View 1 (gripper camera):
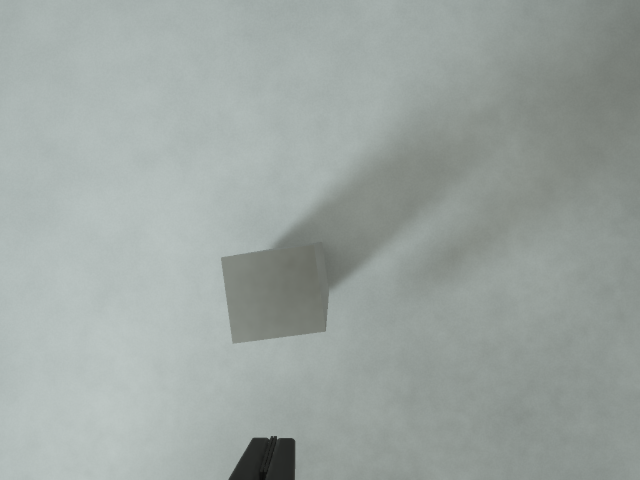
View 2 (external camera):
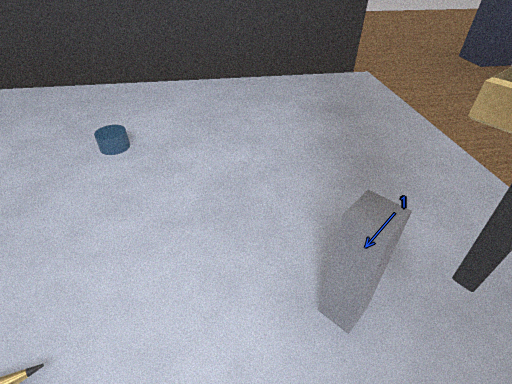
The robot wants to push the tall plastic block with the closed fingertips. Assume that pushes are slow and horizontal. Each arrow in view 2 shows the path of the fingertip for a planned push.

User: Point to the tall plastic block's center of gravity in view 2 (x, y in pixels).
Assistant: (357, 268)

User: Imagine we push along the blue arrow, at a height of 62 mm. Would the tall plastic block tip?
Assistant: Yes.
